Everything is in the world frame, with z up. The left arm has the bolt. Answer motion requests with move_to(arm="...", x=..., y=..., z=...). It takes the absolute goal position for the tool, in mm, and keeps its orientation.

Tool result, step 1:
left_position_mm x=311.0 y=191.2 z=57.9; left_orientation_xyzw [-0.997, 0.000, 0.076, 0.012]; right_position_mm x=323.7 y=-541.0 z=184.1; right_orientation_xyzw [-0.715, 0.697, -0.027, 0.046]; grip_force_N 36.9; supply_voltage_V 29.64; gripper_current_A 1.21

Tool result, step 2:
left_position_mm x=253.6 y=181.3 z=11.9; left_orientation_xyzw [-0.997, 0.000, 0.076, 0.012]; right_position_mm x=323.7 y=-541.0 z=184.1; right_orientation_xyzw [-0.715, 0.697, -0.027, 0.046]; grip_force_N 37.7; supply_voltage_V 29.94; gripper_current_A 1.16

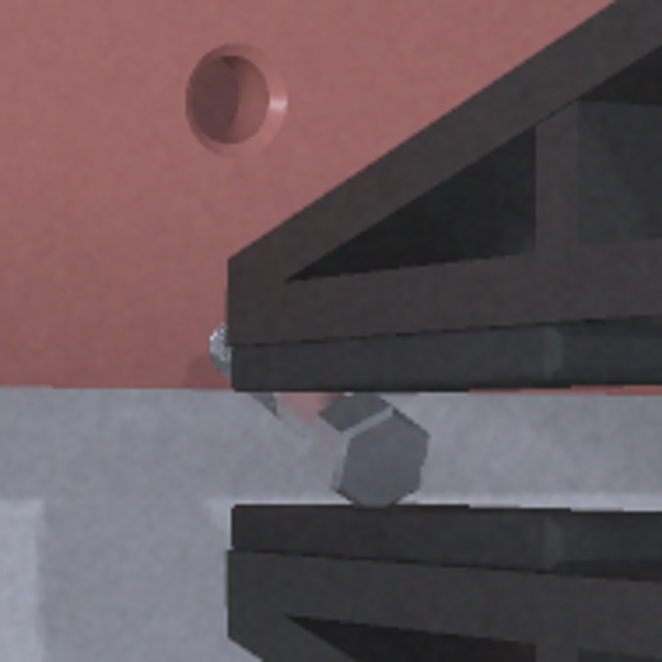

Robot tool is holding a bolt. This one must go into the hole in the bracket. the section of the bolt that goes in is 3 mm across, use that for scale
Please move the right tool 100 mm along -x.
move_to(arm="right", x=223.7, y=-541.0, z=184.1)
